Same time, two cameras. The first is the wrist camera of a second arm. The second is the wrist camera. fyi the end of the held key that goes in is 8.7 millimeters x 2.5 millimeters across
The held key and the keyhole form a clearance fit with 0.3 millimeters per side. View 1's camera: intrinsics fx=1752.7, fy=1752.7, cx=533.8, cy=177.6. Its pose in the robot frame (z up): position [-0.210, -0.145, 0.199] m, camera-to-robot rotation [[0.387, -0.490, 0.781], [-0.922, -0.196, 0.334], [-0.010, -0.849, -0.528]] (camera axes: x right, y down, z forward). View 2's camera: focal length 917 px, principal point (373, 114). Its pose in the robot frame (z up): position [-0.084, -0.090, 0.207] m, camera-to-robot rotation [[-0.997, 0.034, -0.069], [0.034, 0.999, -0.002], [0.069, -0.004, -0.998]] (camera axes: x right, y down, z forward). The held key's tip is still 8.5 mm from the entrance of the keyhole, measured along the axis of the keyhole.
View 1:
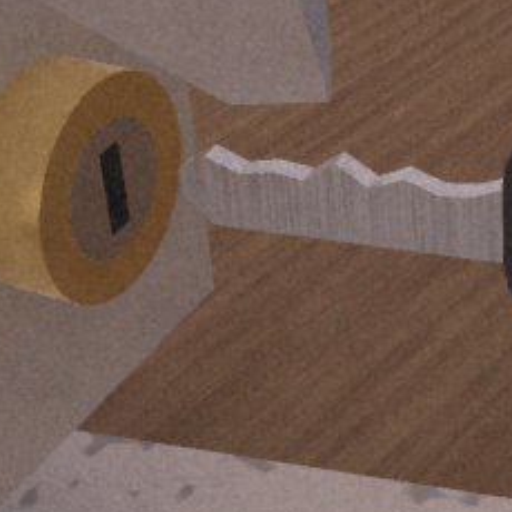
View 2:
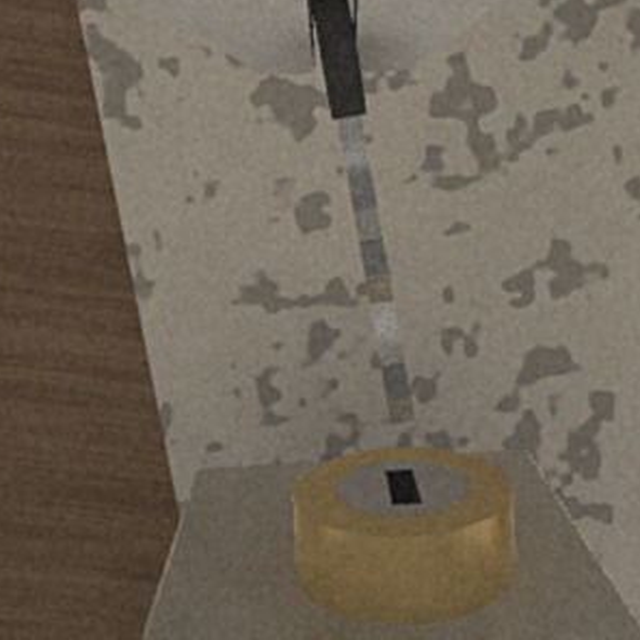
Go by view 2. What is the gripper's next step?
Tilt the held key's tail end 8° right, pivoting on its tip. Shift the held key 3 mm away from the camera. Then push it straight in.
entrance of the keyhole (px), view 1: (114, 188)
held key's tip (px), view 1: (185, 175)
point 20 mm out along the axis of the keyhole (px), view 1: (292, 230)
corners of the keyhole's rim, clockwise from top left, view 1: (98, 155), (117, 139), (130, 219), (111, 236)
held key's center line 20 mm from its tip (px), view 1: (382, 200)
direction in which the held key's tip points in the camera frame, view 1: [-0.97, -0.12, 0.22]
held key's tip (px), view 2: (402, 418)
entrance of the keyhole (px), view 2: (402, 486)
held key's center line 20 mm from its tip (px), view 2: (368, 230)
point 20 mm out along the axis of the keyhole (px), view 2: (396, 302)
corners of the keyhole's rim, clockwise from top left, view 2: (384, 471), (412, 469), (422, 503), (392, 505)
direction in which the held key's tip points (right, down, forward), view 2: [0.17, 0.98, 0.02]
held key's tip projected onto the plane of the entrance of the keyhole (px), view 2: (404, 499)
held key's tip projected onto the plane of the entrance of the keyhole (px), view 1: (110, 158)

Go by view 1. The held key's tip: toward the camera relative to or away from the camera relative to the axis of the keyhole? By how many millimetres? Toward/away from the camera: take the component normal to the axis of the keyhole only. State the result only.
2 mm toward

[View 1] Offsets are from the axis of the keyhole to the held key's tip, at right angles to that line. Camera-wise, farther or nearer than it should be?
Nearer

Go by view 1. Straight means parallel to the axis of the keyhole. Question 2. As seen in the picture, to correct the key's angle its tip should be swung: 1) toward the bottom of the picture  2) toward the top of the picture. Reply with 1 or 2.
2
